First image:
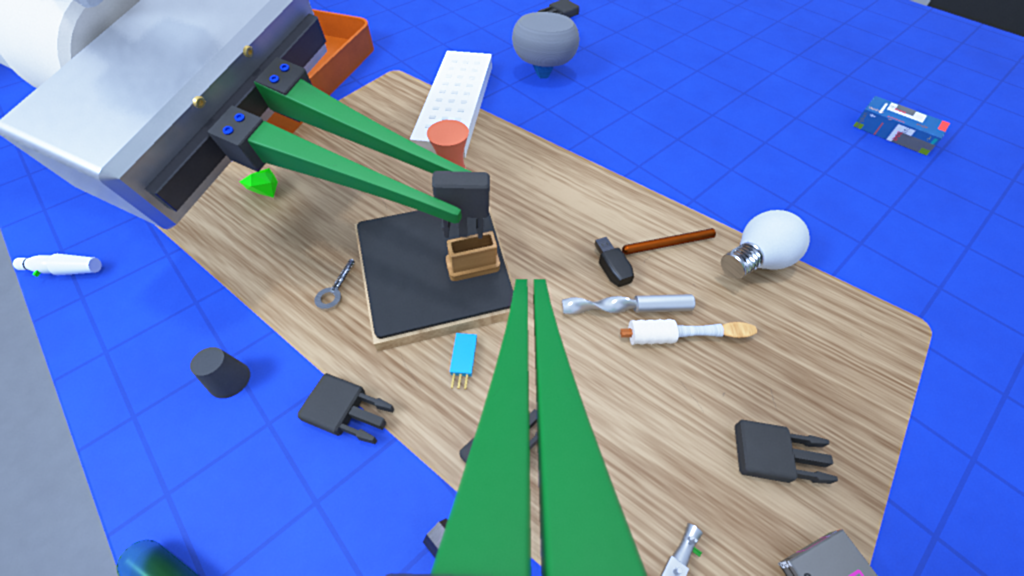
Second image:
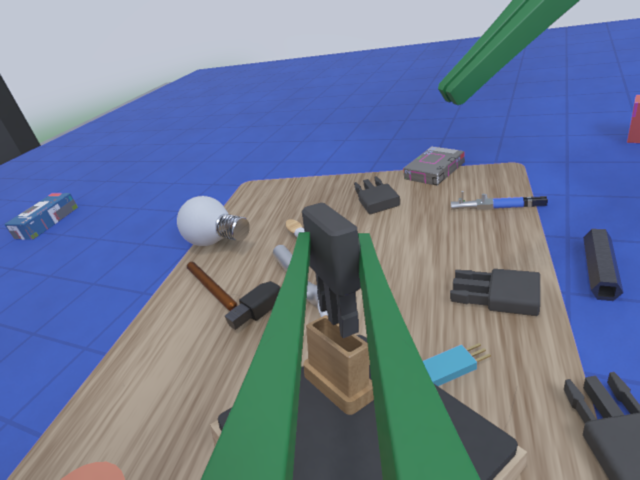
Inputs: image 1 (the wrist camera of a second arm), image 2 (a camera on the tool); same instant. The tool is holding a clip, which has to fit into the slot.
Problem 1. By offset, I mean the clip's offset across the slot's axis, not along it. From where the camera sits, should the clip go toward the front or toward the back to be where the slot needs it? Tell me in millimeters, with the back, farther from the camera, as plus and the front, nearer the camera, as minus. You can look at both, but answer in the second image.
+4.1 mm

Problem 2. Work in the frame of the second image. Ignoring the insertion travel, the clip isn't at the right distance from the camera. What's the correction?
Move it farther from the camera.

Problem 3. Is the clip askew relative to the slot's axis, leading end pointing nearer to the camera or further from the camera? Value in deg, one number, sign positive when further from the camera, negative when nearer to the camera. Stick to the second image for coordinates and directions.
1

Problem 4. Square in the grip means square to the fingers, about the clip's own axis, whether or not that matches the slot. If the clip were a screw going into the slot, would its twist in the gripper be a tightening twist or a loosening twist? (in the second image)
It would be a loosening twist of 26 degrees.

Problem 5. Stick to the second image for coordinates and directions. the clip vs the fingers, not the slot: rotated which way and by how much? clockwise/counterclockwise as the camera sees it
counterclockwise, 26°

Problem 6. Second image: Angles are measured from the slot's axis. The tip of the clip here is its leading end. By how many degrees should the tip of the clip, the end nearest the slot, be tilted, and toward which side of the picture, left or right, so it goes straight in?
4° to the left

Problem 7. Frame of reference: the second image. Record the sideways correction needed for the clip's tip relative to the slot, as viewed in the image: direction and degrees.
Left, 4°

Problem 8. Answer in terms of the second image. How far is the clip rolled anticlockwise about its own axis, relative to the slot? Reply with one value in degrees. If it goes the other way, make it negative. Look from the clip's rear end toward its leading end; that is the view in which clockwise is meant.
-14
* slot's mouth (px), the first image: x=472, y=243
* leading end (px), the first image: x=463, y=232
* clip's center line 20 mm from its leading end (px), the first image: x=462, y=208
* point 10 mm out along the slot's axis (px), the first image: x=471, y=233
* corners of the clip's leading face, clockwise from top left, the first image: x=445, y=227, x=482, y=228, x=482, y=238, x=444, y=237
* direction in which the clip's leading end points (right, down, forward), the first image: [-0.07, 0.48, 0.87]
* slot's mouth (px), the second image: x=336, y=334
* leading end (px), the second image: x=338, y=320
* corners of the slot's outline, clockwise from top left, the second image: x=310, y=324, x=325, y=317, x=364, y=344, x=349, y=353
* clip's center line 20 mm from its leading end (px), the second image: x=333, y=272
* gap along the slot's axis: 9.3 mm
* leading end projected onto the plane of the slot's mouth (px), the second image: x=339, y=341
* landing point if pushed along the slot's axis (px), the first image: x=464, y=241

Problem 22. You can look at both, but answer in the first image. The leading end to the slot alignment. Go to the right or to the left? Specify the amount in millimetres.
4.0 mm right

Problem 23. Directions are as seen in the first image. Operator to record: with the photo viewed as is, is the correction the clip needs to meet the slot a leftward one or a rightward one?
Rightward

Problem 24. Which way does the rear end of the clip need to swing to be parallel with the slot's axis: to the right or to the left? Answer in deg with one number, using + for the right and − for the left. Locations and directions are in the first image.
-1
